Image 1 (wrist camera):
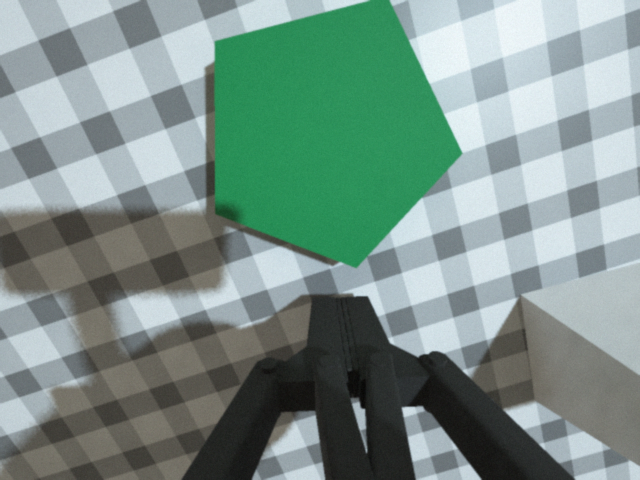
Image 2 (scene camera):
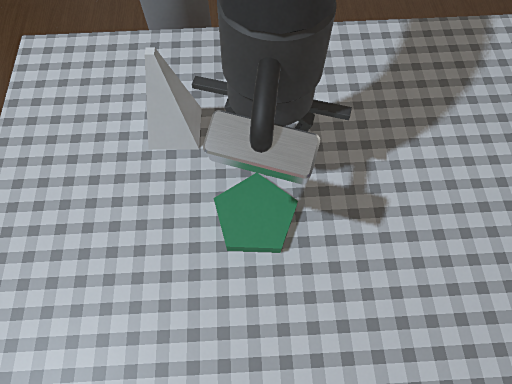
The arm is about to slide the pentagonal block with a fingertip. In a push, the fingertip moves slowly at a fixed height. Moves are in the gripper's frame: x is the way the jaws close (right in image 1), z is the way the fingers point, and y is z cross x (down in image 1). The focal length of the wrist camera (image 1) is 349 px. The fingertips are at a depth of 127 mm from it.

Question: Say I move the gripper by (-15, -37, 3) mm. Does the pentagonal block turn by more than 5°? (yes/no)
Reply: yes

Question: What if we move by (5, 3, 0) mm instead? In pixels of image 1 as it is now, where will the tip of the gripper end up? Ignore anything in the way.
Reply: (353, 314)

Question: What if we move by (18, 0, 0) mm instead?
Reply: (389, 306)

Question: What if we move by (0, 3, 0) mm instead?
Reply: (340, 315)

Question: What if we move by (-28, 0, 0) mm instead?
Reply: (262, 311)
